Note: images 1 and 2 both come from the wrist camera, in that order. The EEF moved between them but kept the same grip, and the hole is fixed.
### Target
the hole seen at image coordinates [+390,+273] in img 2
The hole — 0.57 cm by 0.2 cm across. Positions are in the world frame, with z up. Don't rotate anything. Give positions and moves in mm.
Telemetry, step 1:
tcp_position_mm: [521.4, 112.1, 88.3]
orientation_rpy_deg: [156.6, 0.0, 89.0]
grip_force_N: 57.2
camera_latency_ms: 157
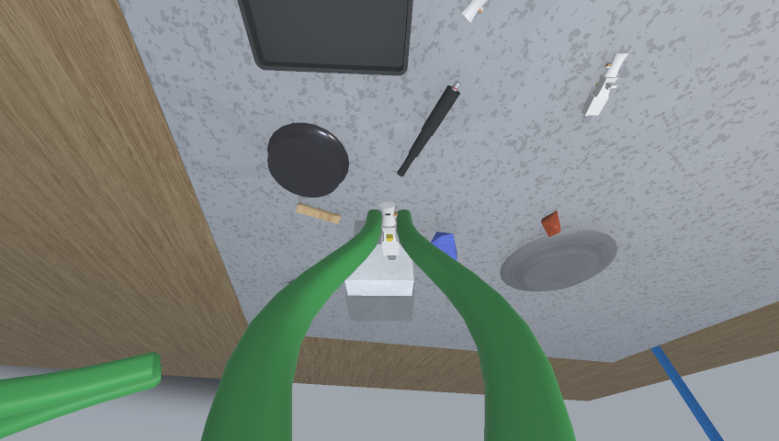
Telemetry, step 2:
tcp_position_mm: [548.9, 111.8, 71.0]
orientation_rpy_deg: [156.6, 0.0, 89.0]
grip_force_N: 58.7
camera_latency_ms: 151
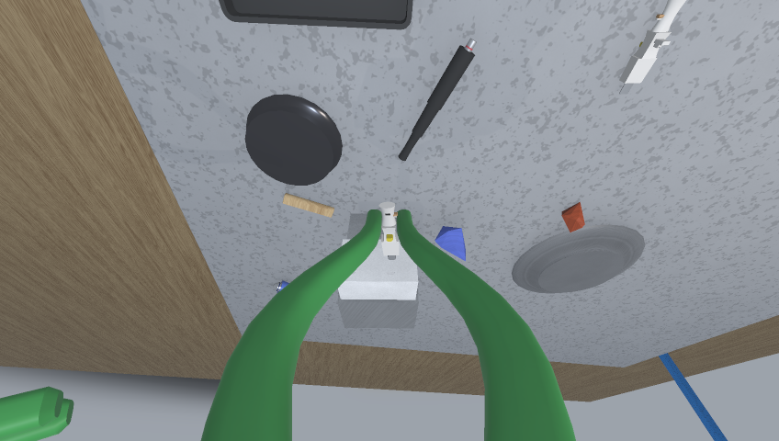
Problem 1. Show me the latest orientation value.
[156.6, 0.0, 89.0]
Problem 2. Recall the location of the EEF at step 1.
[521.4, 112.1, 88.3]
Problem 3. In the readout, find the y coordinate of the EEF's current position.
111.8 mm
